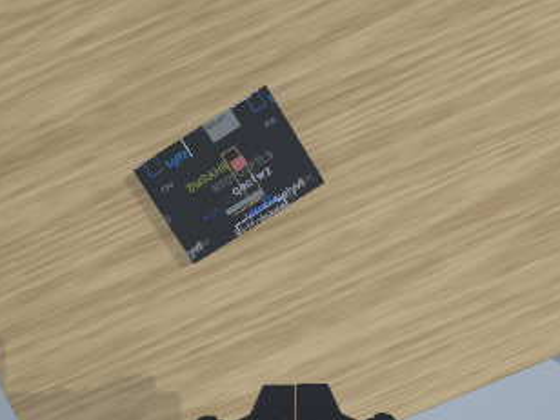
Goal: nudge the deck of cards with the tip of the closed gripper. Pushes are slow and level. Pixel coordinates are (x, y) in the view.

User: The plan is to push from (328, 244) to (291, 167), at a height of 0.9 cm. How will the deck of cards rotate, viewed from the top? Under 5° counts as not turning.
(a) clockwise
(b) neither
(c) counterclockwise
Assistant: c
